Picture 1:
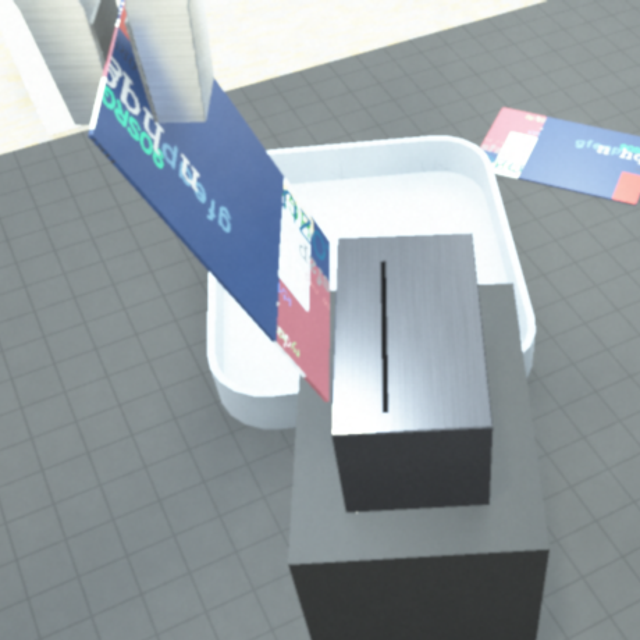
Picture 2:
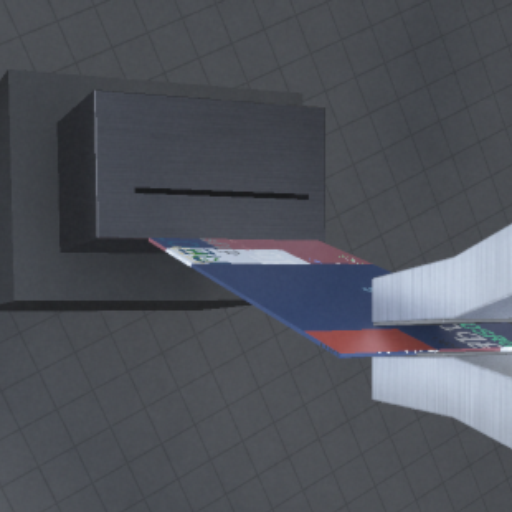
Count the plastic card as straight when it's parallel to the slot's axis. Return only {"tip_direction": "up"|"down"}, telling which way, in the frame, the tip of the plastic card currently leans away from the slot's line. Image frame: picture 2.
{"tip_direction": "up"}
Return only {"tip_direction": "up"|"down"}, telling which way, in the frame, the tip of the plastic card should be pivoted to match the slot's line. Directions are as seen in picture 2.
{"tip_direction": "down"}
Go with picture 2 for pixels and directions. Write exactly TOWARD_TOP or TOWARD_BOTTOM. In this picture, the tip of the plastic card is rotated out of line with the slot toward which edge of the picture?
TOWARD_TOP
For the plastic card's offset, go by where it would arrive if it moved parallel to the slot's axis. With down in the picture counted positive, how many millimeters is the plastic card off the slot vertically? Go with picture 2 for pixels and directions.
13.4 mm
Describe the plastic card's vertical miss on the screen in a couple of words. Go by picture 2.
Too far down
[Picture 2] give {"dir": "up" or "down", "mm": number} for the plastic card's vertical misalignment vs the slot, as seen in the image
{"dir": "down", "mm": 13.4}
